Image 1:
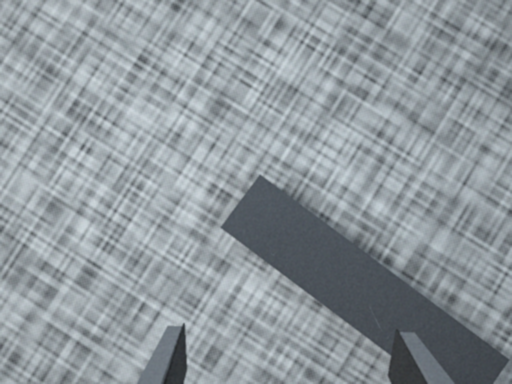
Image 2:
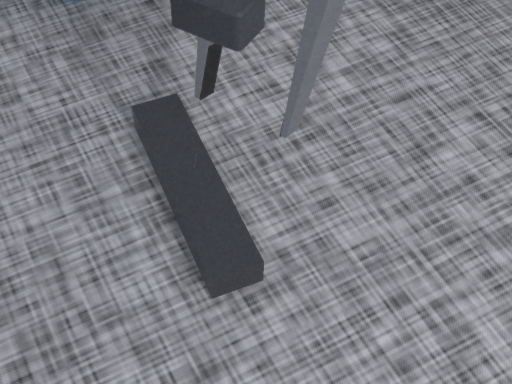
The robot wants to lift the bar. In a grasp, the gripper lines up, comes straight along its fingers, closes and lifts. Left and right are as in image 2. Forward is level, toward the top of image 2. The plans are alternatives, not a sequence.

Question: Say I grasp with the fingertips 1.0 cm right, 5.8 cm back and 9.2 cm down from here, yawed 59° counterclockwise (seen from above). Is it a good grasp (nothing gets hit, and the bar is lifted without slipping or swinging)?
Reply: No.

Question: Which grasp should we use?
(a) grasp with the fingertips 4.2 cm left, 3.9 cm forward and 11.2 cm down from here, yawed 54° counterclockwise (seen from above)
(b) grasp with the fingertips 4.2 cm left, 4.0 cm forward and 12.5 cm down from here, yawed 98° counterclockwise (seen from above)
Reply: (a)

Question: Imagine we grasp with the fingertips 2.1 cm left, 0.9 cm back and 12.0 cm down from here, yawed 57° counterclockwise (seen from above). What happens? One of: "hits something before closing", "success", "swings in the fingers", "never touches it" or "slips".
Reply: success

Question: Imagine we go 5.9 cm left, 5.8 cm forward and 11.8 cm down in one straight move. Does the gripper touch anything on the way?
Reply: Yes

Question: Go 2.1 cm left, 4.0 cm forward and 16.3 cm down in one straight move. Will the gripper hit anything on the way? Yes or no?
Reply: Yes

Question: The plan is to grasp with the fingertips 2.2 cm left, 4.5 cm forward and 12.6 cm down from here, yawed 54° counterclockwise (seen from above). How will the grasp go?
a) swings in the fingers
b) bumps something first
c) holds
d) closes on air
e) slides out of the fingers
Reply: b

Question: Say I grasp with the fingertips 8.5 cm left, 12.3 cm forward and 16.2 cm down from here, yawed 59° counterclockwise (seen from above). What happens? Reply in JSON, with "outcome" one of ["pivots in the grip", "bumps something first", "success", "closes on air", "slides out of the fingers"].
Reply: {"outcome": "bumps something first"}

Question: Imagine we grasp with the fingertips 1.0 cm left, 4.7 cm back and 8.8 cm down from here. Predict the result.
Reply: The fingers miss it, and close on air.
